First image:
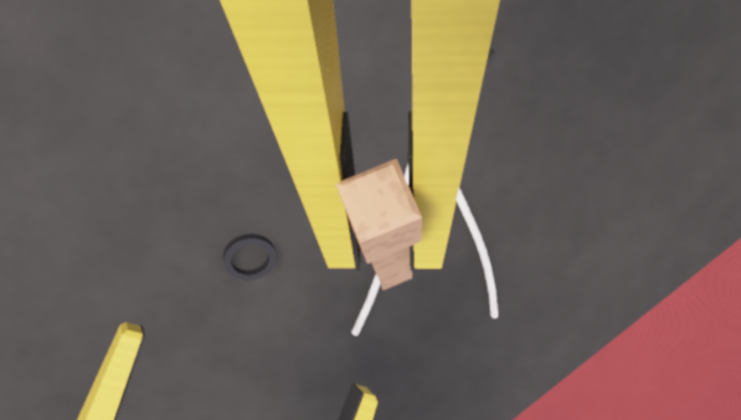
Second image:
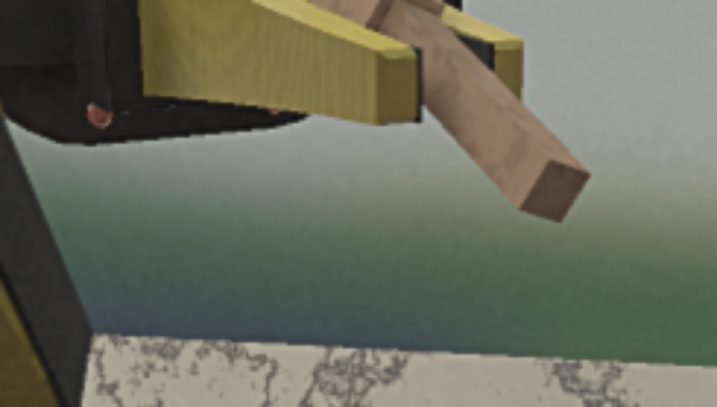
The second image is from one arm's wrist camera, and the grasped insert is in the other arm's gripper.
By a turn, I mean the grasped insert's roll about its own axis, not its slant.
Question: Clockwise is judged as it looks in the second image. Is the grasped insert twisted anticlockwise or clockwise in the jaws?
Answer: Clockwise

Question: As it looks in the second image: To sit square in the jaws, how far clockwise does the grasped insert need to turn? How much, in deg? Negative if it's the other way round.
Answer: -23

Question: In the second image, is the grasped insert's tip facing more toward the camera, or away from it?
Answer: Toward

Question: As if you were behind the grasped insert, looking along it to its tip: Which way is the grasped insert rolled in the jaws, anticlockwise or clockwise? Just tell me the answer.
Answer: Anticlockwise

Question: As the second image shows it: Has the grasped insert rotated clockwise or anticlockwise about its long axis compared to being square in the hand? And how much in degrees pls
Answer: Clockwise, 23°
